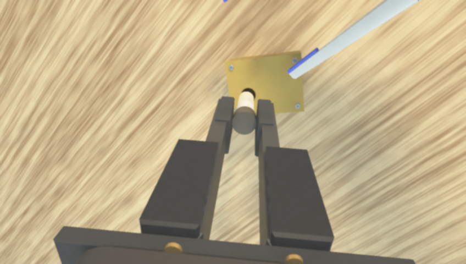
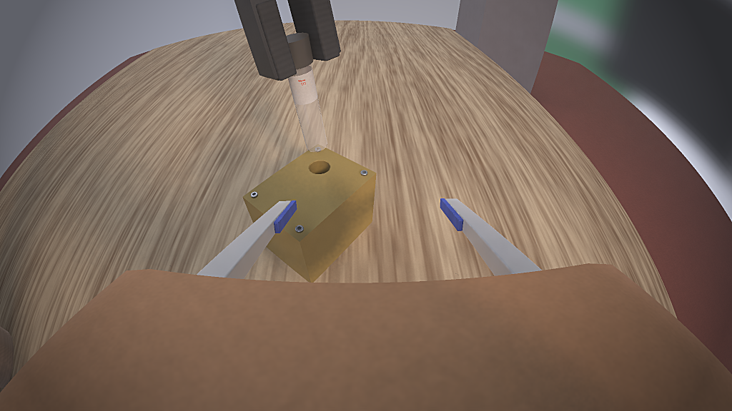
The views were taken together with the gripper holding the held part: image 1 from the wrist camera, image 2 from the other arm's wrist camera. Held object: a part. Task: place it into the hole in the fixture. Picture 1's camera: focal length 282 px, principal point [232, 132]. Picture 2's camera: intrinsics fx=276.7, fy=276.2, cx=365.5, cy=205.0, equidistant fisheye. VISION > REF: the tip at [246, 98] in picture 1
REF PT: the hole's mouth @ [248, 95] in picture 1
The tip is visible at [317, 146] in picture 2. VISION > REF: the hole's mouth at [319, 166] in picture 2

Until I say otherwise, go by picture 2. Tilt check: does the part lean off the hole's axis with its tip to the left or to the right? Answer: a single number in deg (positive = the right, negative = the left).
7
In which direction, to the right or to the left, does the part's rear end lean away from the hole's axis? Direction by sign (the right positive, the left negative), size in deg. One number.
-7
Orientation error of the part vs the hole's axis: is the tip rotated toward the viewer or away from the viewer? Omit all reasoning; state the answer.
away
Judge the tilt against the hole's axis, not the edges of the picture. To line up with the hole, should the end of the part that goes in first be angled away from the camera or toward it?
toward
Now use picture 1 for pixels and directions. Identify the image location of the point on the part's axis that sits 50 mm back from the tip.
[244, 115]
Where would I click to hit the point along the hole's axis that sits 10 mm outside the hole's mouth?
[246, 97]
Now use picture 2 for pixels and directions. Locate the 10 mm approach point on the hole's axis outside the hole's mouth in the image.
[318, 154]
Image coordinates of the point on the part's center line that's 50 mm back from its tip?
[299, 70]
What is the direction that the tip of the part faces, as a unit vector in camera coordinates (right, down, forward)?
[0.07, 0.61, 0.79]
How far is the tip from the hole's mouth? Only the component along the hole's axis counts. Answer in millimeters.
17 mm
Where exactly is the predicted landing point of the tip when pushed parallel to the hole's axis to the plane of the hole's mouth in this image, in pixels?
[319, 167]
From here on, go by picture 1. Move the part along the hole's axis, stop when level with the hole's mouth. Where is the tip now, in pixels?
[248, 94]
